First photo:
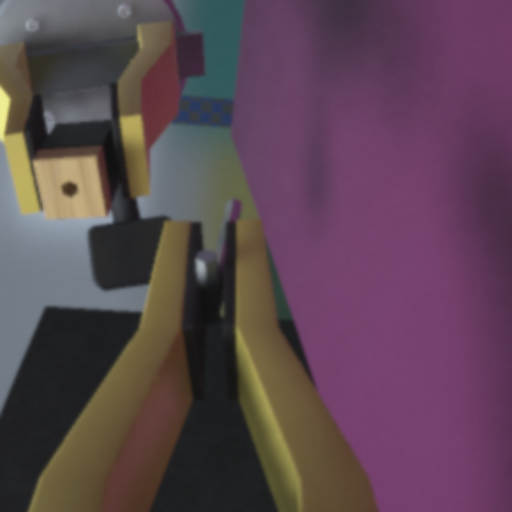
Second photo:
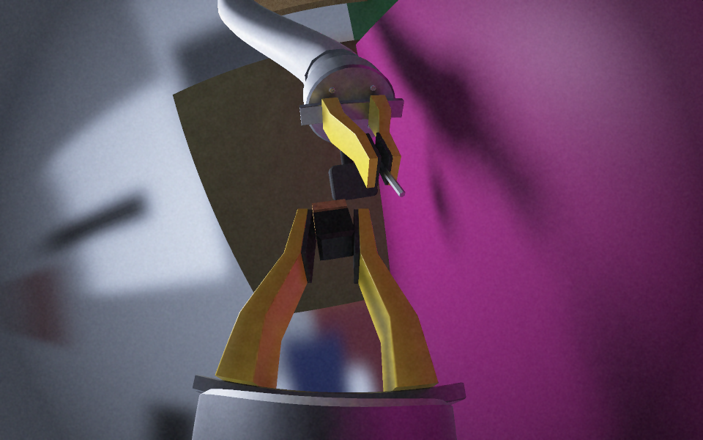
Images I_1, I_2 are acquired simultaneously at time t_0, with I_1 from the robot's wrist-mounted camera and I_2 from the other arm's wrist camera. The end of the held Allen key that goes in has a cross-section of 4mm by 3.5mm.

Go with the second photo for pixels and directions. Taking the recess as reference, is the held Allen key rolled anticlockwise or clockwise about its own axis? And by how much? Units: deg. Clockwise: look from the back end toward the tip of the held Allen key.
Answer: Can't tell exactly from this view: somewhere between 7° clockwise and 23° anticlockwise. A closer look or another angle would help.
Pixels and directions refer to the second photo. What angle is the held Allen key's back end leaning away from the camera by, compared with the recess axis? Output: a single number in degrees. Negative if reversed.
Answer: -4
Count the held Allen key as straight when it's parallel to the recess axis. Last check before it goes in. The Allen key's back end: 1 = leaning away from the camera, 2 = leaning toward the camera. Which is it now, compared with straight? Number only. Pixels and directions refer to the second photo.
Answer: 2
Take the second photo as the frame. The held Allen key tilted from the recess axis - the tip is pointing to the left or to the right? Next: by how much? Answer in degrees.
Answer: Right, 5°
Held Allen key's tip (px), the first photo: (234, 204)
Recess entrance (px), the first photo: (70, 189)
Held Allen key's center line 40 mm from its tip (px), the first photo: (209, 317)
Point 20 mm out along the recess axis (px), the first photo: (49, 234)
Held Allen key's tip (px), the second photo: (402, 194)
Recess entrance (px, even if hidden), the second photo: (329, 213)
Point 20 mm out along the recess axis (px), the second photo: (324, 191)
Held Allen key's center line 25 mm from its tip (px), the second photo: (383, 169)
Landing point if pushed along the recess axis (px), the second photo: (403, 196)
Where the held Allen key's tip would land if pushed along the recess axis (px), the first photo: (234, 200)
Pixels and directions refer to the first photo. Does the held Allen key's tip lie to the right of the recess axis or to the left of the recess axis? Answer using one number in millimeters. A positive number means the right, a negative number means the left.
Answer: 40
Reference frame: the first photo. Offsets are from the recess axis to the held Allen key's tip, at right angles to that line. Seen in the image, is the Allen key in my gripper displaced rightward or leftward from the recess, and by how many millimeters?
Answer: Rightward, 40 mm
